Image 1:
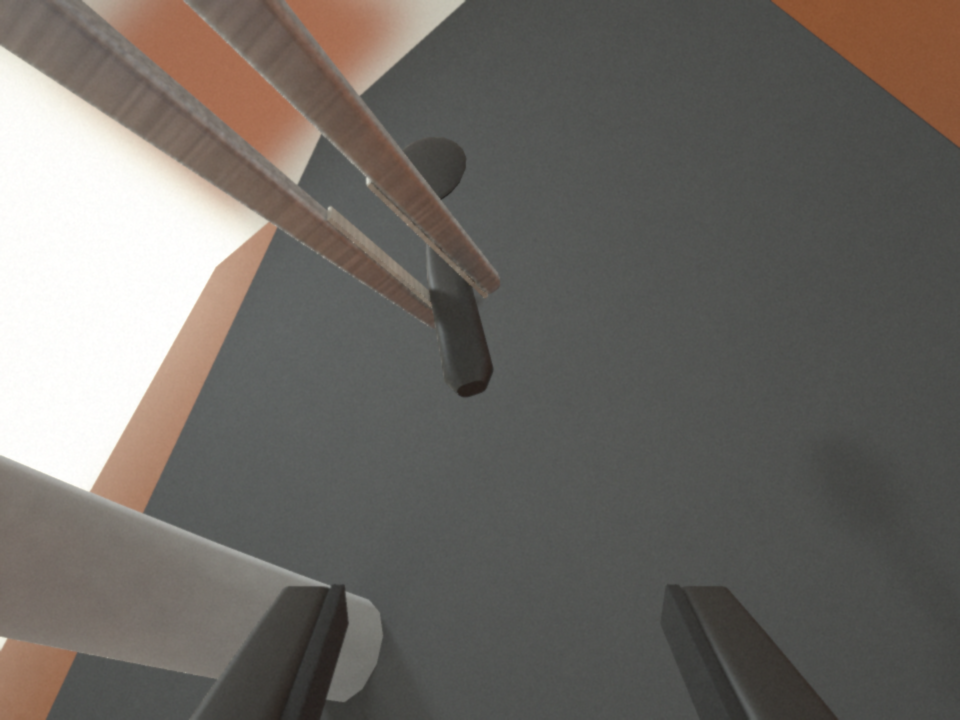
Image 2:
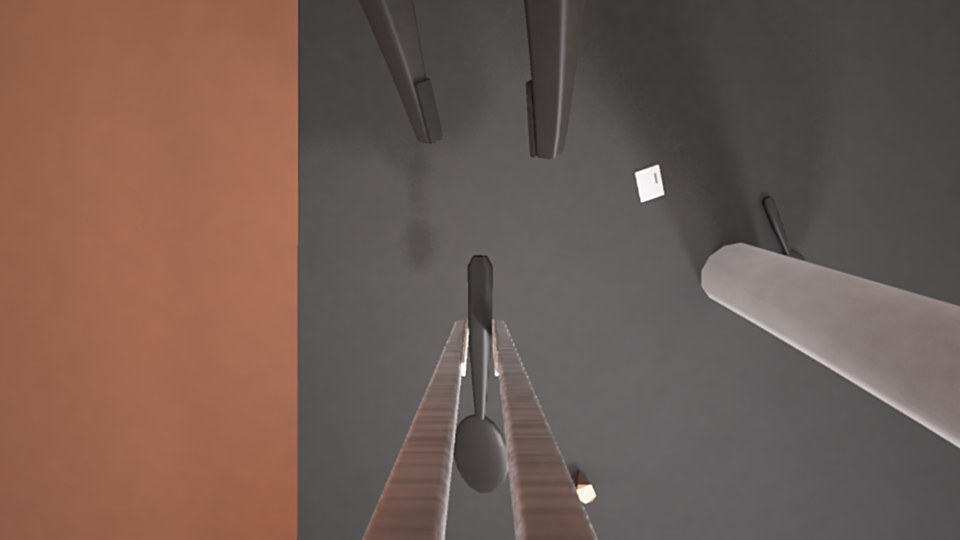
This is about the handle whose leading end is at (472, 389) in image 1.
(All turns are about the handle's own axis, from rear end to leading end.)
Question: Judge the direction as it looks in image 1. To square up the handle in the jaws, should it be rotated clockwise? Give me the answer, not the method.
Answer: no
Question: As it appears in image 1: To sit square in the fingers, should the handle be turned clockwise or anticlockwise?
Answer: anticlockwise
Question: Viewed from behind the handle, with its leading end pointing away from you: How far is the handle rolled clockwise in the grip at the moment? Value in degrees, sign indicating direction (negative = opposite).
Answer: -19
